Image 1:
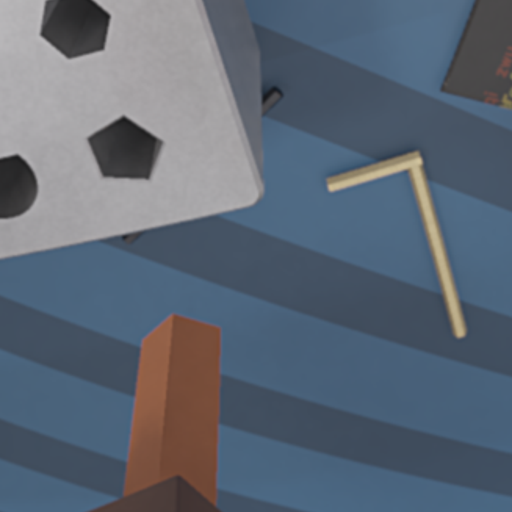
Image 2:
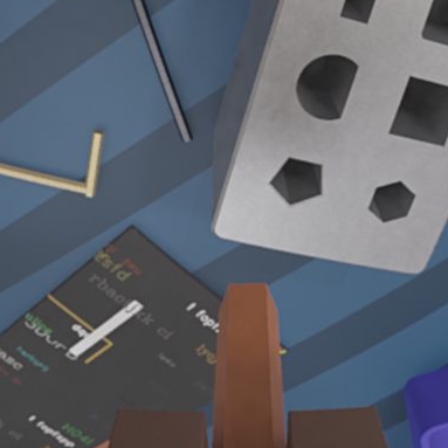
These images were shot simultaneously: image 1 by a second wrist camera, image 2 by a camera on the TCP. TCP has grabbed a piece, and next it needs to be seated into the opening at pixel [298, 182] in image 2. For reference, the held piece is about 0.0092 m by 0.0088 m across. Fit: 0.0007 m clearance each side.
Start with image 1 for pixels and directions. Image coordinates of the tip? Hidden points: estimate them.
(185, 339)
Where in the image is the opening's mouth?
(124, 152)
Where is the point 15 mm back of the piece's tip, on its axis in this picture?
(178, 440)
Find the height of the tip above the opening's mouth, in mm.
31 mm
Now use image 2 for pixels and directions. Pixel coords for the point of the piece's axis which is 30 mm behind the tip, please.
(248, 444)
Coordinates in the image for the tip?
(247, 301)
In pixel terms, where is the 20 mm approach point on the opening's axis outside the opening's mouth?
(311, 237)
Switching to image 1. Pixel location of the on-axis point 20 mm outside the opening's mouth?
(104, 236)
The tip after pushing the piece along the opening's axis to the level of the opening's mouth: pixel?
(198, 193)
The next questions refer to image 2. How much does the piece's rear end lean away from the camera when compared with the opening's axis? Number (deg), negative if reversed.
-1
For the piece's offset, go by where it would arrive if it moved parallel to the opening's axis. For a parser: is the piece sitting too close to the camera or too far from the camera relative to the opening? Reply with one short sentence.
It is too far from the camera.
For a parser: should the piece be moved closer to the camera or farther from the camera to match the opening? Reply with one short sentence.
It should be moved closer to the camera.
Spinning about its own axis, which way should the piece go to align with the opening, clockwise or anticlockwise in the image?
It should go clockwise.
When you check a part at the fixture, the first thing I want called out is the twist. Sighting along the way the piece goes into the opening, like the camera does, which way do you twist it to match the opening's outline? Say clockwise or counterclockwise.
clockwise
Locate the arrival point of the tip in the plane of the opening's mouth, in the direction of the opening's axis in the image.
(242, 206)
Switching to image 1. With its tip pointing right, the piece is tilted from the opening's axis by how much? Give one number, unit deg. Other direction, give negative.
-1
